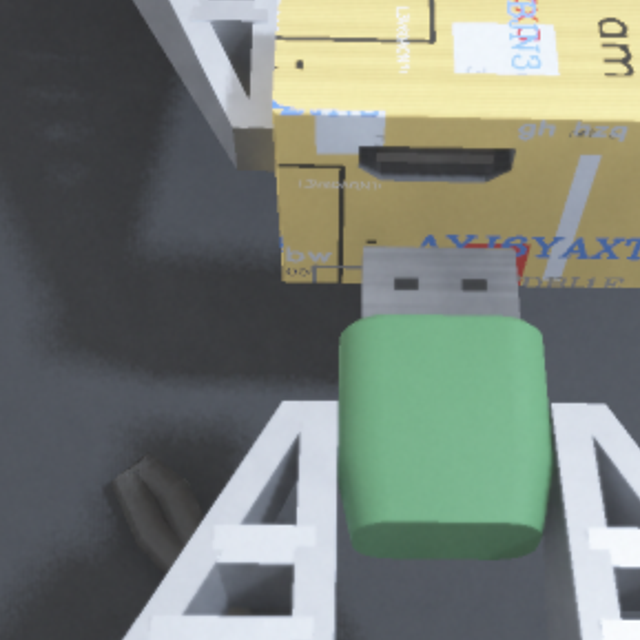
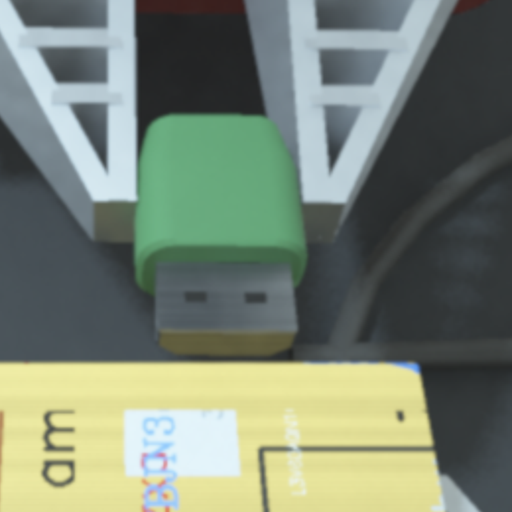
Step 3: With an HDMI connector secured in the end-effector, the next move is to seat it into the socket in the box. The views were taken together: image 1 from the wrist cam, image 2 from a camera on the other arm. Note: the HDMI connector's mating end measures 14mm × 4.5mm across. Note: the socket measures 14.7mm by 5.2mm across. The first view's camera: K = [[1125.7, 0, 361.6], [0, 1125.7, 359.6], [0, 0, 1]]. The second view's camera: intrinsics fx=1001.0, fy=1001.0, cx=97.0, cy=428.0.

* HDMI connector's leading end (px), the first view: (437, 259)
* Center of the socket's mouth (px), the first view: (435, 164)
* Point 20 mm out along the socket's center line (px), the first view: (441, 348)
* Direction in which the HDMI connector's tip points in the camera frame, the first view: [0.01, -0.87, 0.49]
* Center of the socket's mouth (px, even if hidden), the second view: (236, 402)
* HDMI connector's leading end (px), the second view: (225, 344)
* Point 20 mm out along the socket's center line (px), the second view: (223, 239)
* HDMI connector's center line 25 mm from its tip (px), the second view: (212, 161)
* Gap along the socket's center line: 8.7 mm
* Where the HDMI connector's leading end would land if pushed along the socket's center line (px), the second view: (230, 418)
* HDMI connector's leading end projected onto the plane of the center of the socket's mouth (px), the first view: (434, 184)
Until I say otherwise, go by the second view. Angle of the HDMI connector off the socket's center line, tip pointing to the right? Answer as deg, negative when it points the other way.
0
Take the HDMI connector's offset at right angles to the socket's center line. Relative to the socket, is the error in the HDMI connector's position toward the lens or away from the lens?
Away from the lens
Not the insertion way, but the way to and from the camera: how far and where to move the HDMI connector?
3.0 mm closer to the camera
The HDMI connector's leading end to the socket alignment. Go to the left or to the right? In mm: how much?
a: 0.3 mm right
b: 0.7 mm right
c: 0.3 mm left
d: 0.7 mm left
b
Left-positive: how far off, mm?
0.7 mm
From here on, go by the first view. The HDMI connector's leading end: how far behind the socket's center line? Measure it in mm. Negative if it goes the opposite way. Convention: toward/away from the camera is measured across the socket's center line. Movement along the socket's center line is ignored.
3.1
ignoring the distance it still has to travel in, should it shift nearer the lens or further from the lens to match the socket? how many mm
nearer the lens, 3.1 mm
